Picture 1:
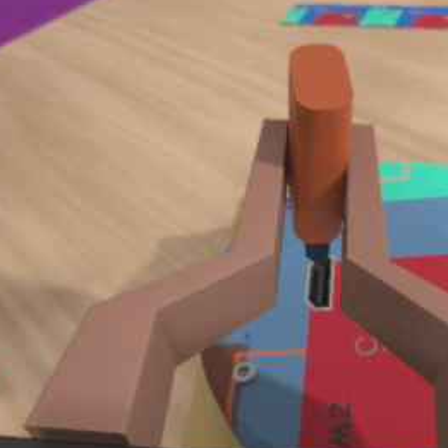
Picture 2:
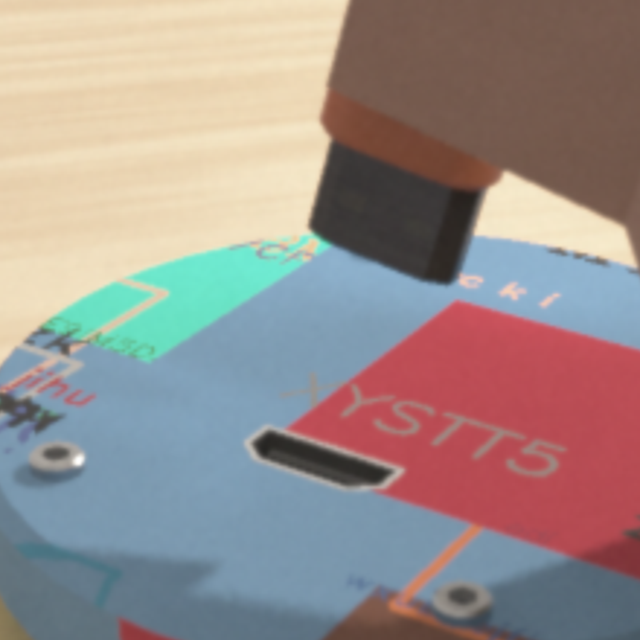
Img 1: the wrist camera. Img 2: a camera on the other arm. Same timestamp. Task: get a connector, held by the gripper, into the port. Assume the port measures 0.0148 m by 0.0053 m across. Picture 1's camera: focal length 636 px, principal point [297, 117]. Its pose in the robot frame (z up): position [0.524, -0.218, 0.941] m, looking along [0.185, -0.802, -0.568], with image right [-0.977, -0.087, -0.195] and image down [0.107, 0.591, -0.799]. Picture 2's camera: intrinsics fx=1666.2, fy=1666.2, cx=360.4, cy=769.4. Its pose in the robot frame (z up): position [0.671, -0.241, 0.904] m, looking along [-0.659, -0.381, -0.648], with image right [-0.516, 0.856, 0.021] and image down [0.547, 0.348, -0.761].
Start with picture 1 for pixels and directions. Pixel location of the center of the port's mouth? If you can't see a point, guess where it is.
[319, 282]
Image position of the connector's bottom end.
[313, 235]
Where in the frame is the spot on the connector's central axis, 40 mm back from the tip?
[319, 102]
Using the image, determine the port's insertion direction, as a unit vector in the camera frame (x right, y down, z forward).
[0.20, 0.80, 0.57]
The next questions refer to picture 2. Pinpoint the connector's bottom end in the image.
[379, 257]
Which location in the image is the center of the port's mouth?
[317, 461]
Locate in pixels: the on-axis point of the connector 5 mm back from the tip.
[395, 201]
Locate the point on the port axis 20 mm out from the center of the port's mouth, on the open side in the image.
[318, 262]
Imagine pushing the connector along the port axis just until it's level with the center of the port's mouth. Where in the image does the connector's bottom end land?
[373, 463]
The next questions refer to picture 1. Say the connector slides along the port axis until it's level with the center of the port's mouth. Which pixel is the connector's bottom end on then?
[329, 297]
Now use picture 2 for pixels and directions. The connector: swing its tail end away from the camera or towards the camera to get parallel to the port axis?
towards
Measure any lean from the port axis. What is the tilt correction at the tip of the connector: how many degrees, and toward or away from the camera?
6° away from the camera
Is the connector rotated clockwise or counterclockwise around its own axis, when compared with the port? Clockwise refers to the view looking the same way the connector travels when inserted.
counterclockwise
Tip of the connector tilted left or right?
Left
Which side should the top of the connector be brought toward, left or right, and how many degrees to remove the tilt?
Left, 15°
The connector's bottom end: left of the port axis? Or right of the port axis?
right
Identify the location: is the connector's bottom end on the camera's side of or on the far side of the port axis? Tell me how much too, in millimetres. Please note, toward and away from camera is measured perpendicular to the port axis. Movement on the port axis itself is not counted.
0 mm
